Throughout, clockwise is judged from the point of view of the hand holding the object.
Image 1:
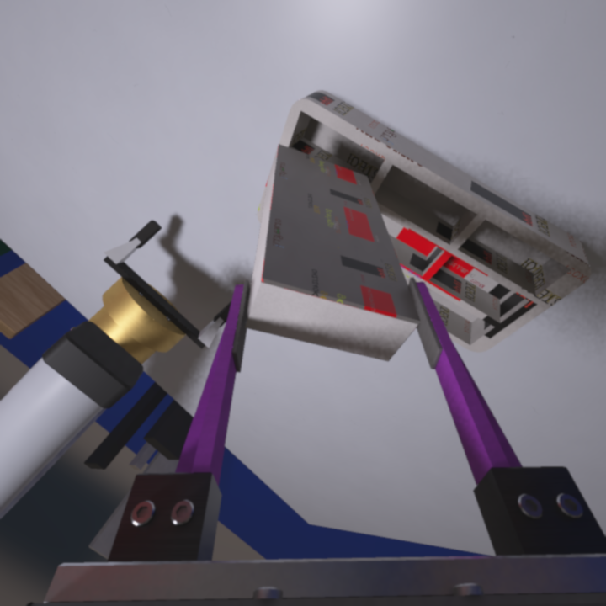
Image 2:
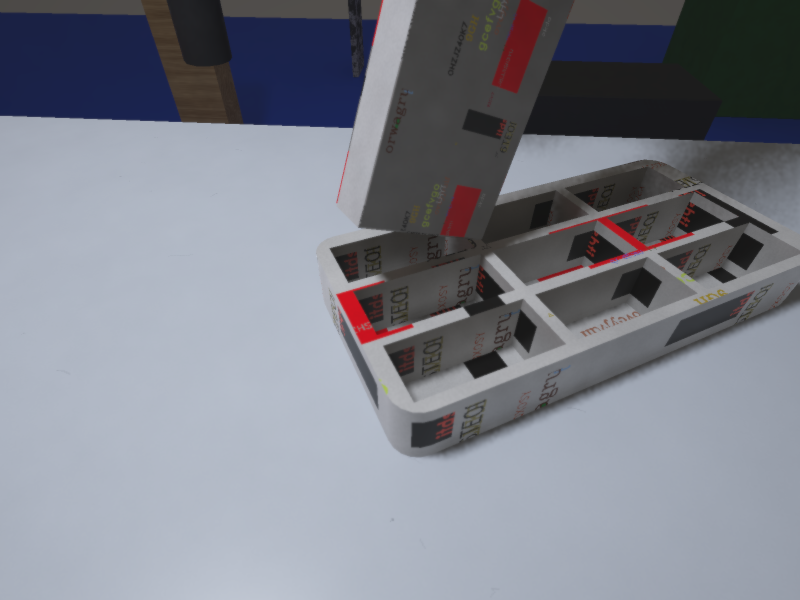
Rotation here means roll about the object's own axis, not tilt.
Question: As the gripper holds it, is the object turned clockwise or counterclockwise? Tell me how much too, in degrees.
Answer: clockwise, 21 deg

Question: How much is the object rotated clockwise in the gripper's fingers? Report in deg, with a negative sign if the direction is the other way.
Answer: 21

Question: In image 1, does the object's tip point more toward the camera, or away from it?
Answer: away
